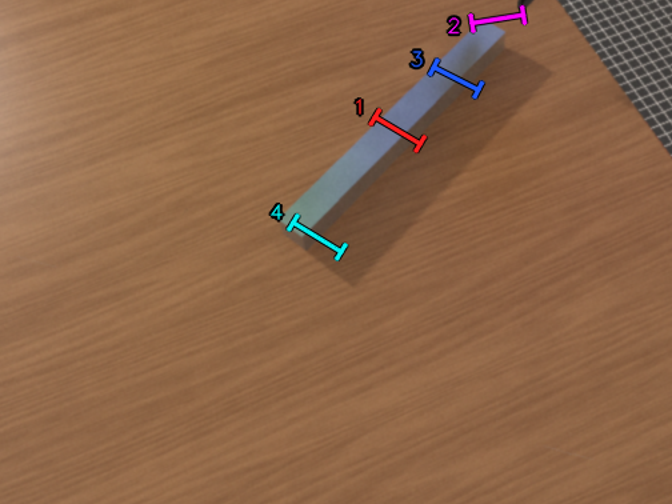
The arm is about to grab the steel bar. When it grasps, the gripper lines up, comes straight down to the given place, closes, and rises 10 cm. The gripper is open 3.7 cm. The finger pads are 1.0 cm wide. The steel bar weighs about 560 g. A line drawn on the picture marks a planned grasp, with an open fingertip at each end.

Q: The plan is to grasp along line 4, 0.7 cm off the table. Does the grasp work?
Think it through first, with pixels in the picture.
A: Open fingertips: [293, 222] and [341, 251]
Way in: a finger hits the steel bar at [280, 216].
Answer: No
